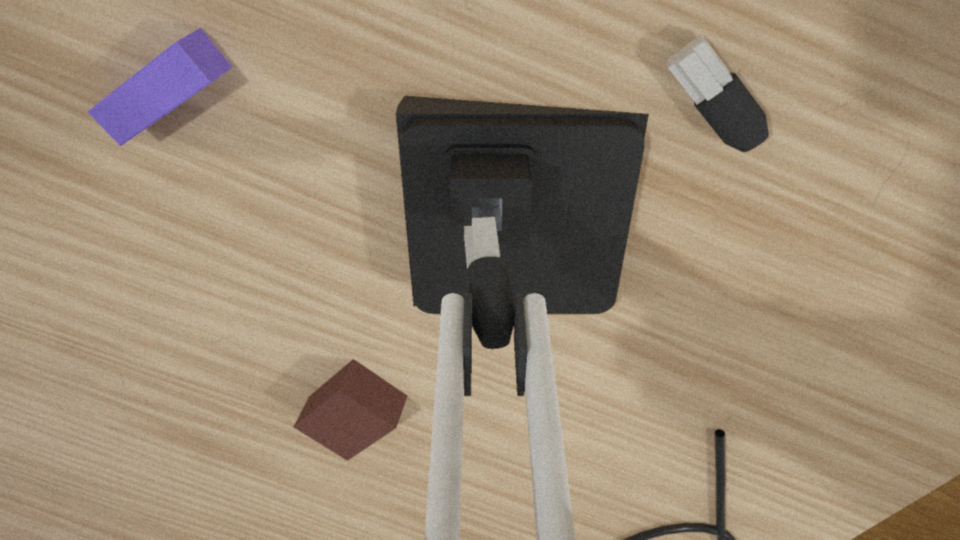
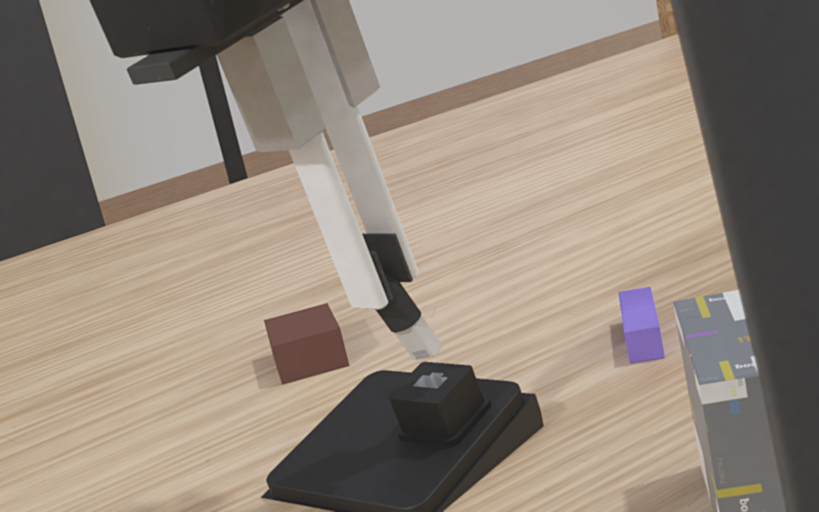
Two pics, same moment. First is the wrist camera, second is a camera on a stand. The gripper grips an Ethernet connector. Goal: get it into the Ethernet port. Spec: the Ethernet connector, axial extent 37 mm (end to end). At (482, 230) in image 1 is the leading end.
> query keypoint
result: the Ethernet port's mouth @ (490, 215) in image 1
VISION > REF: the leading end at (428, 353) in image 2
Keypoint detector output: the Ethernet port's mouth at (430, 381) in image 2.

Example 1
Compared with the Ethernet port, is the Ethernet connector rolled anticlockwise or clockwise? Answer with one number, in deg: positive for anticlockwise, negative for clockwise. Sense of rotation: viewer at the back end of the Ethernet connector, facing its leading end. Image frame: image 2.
0
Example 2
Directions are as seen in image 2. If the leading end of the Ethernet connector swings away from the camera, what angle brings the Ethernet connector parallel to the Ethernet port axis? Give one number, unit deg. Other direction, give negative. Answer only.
7
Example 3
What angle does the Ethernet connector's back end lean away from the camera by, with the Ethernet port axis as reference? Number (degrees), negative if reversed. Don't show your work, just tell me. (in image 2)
7
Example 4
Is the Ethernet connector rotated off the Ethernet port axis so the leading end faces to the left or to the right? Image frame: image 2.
right
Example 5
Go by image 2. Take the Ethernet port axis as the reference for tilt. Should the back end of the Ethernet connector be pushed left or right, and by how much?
Right, 14°
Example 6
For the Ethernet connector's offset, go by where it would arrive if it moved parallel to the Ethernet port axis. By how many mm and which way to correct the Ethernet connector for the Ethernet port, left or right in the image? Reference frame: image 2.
3.3 mm left
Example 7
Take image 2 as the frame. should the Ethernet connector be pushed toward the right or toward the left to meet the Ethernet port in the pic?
toward the left
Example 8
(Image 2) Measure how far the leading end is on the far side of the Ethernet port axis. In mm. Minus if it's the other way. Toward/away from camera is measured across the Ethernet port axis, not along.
0.0
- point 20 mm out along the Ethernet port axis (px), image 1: (491, 253)
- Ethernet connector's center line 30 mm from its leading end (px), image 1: (493, 316)
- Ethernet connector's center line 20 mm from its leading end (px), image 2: (399, 312)
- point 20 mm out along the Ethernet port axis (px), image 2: (413, 338)
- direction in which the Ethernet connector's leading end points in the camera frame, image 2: [0.55, 0.79, 0.28]
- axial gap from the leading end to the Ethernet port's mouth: 11.7 mm
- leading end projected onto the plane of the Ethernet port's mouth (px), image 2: (438, 378)
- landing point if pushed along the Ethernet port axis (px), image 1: (482, 208)
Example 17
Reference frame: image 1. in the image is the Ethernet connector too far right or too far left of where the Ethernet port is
too far left
